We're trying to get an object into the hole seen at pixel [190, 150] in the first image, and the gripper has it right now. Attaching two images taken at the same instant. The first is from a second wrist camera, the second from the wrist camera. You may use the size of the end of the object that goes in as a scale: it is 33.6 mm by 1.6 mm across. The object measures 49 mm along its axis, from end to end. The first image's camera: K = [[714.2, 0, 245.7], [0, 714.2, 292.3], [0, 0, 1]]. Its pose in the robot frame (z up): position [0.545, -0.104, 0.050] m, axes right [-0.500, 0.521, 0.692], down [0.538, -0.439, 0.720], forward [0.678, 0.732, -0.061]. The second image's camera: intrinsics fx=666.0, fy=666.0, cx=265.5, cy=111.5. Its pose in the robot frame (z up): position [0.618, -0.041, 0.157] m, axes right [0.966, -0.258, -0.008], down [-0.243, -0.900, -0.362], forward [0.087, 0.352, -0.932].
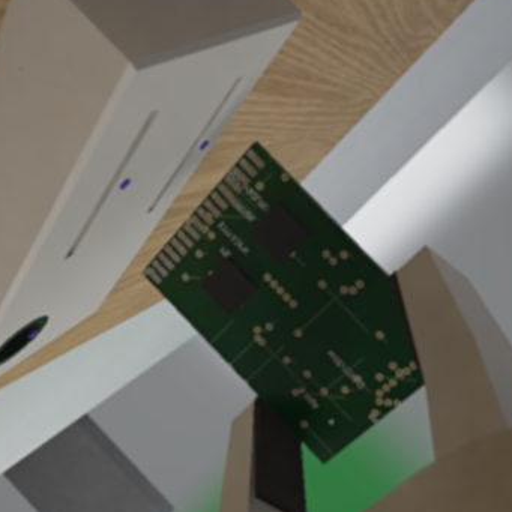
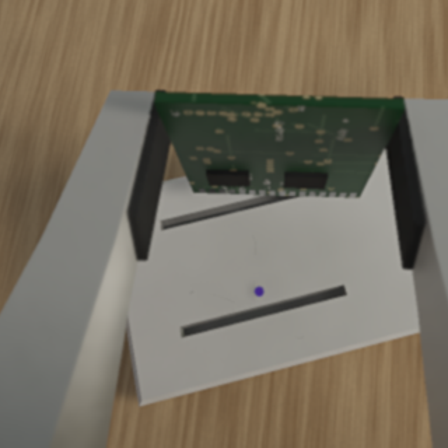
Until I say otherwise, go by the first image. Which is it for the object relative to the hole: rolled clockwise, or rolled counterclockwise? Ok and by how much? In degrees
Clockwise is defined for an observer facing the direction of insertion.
15.7° clockwise

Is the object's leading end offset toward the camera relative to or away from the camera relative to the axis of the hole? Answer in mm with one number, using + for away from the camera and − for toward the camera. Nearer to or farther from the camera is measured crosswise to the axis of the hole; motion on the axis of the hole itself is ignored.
4.4

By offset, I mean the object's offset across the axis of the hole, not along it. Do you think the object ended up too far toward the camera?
No
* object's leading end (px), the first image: (195, 209)
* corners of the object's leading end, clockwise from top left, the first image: (254, 141), (257, 140), (144, 270), (140, 272)
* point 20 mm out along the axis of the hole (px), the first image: (271, 233)
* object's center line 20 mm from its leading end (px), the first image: (273, 290)
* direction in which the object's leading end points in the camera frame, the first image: [-0.69, -0.72, 0.06]
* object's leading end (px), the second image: (276, 192)
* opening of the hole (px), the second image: (239, 206)
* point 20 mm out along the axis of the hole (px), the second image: (234, 181)
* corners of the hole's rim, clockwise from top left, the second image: (159, 220), (315, 182), (318, 192), (161, 230)
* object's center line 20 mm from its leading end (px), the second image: (277, 163)
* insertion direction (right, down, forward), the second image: [0.01, 0.36, 0.93]
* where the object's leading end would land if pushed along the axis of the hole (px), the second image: (276, 200)
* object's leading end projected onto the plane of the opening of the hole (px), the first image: (168, 181)
